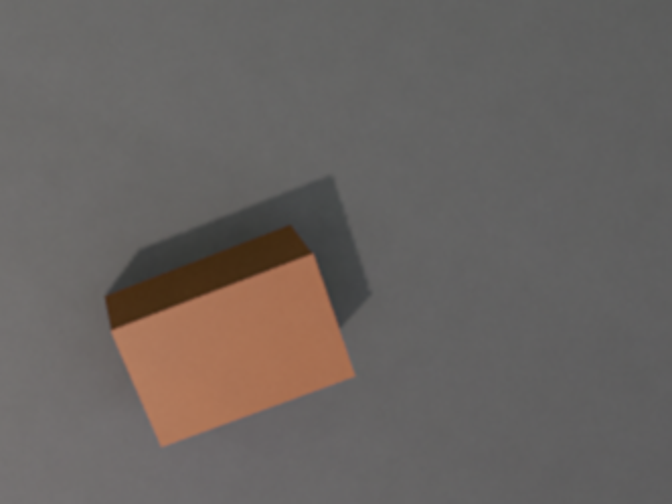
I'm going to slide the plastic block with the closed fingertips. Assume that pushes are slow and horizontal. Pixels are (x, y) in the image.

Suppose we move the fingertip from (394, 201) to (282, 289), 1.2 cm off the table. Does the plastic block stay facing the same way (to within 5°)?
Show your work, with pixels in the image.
In the image, it goes mostly left.
The center of mass is at (226, 335).
The push's line passes through the center of mass.
Pushing left, through the center of mass, slides it with almost no turn.
Answer: Yes
